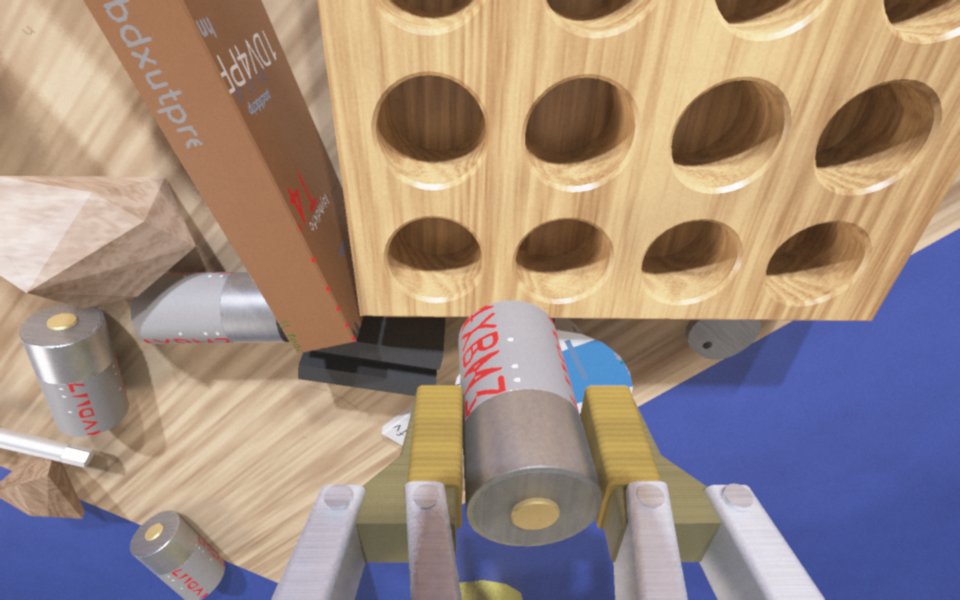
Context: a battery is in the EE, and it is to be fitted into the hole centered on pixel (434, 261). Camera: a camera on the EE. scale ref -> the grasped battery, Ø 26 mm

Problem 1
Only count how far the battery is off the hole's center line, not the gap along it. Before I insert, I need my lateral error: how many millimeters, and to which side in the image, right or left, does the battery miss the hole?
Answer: 20.0 mm, right
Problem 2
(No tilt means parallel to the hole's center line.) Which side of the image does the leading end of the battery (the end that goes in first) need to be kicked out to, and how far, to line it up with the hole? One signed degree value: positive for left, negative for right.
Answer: -2.5°
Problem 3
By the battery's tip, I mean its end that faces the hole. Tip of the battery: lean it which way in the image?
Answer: Right
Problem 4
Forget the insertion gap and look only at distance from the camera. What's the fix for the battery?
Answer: Move it toward the camera.
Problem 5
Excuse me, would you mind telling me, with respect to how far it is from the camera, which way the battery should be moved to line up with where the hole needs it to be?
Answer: Nearer the camera
